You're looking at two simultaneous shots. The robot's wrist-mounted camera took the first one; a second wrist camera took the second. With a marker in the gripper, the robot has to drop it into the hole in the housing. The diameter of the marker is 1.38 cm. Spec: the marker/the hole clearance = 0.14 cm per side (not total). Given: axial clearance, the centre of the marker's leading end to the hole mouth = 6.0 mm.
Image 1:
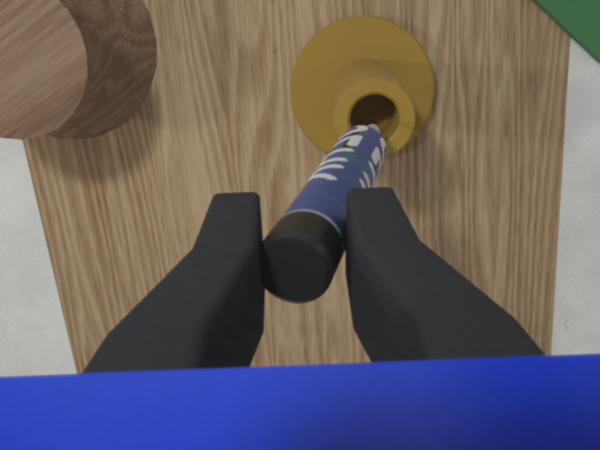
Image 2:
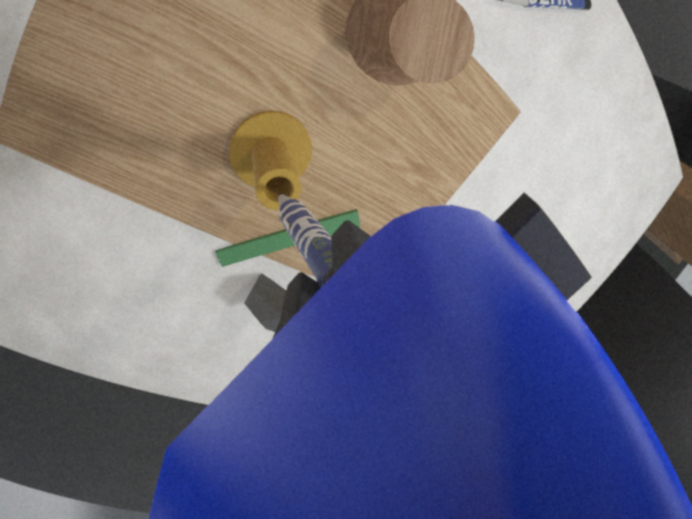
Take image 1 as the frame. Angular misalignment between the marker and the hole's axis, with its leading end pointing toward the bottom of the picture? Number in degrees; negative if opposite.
-1.1

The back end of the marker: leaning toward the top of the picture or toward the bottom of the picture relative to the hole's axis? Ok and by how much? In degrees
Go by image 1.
1.1° down

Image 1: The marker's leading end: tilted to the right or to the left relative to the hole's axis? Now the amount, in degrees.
11.3° right

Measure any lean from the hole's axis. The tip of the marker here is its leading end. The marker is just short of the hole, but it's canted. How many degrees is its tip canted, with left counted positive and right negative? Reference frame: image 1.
-11.3°

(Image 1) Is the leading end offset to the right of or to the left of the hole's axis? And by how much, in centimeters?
0.00 cm

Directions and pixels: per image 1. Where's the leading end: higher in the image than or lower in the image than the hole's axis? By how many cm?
0.06 cm lower

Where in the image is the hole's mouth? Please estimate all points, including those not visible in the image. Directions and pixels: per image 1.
[374, 119]

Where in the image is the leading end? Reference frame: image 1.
[376, 125]

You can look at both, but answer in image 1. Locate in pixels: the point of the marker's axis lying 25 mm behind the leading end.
[365, 143]

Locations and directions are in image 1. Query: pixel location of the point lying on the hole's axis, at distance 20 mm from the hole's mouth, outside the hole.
[379, 132]

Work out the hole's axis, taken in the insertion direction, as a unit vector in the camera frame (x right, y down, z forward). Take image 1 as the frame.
[0.04, -0.35, 0.94]

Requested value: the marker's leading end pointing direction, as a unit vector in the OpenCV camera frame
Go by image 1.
[0.23, -0.36, 0.90]

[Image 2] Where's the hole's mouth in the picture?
[278, 190]

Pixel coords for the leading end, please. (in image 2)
[278, 194]

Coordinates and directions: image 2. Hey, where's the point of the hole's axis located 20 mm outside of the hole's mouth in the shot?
[282, 206]

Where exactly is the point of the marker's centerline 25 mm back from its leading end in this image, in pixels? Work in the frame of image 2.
[288, 207]

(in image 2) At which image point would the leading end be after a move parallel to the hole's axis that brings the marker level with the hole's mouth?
[277, 189]

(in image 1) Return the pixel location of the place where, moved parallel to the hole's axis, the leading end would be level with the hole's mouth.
[374, 121]

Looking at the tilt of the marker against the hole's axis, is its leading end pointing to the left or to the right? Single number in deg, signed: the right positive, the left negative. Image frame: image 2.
-7.6

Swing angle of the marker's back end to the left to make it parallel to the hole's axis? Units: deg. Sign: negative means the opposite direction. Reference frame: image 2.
7.6
